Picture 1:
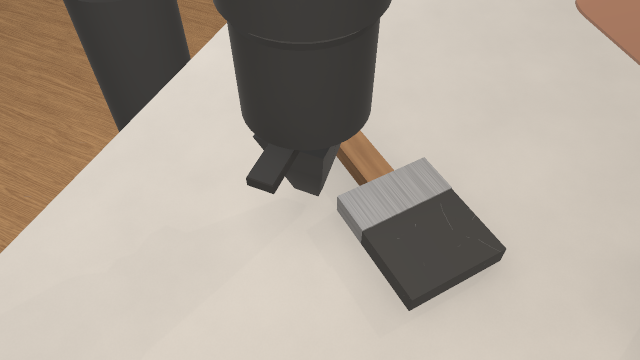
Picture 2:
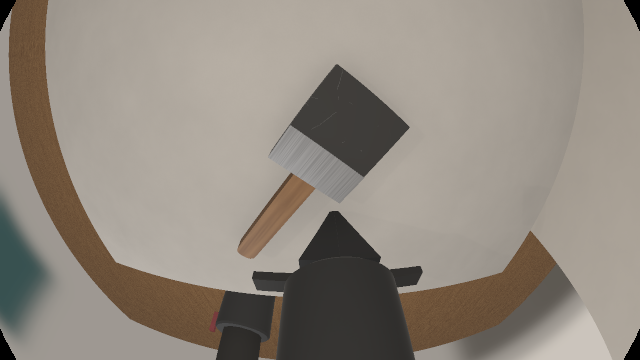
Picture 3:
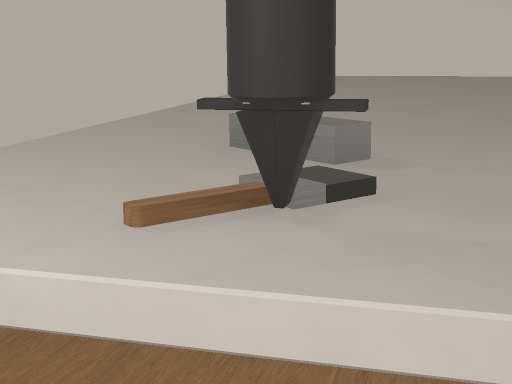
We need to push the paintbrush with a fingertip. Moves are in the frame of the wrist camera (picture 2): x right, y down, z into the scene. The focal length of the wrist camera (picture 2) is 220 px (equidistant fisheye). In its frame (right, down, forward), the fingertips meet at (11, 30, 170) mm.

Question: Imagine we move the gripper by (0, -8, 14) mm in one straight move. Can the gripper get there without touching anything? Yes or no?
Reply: No

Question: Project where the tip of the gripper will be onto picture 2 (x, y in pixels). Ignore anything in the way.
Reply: (332, 205)
